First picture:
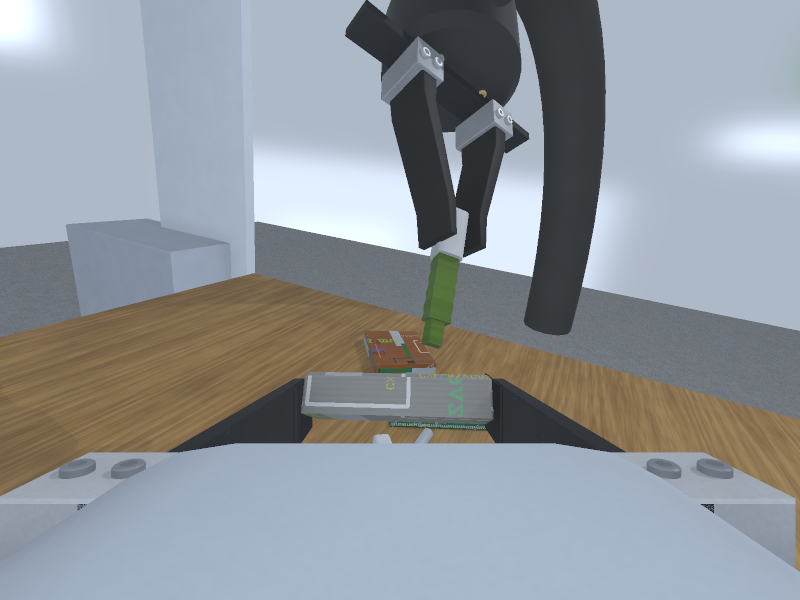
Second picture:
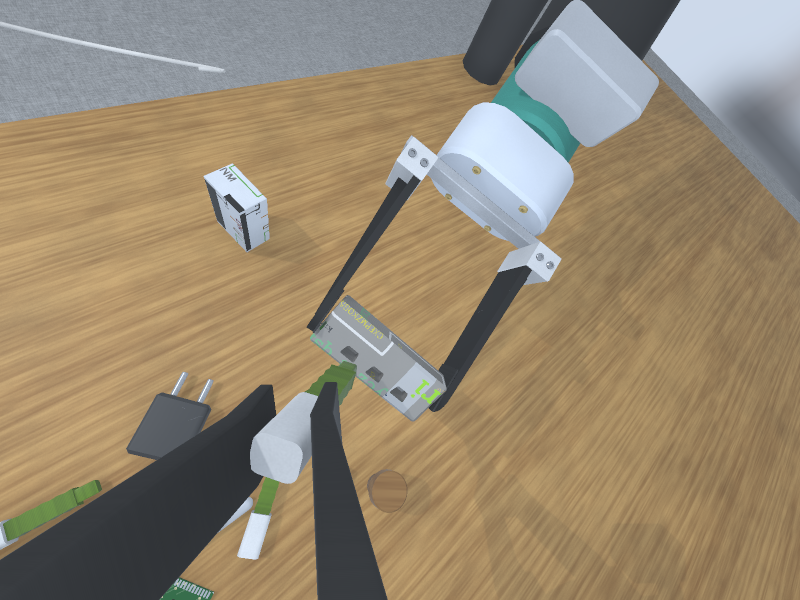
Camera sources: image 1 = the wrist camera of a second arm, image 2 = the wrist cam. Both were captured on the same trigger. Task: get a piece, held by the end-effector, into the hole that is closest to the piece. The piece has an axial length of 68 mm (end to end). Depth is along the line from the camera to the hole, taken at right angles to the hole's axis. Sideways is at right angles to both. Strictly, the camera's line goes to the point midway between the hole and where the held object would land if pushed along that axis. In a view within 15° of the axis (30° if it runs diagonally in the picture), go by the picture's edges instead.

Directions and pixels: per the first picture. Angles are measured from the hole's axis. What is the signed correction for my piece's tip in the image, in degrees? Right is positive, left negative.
8°
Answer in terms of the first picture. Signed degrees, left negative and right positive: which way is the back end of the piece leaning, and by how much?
+8°
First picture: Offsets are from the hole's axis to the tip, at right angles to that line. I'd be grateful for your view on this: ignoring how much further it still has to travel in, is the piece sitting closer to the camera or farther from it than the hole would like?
closer
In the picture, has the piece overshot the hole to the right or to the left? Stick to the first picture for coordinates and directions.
It has overshot to the left.
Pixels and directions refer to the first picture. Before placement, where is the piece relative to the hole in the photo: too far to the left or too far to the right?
It's too far to the left.
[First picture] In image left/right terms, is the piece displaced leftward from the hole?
Yes
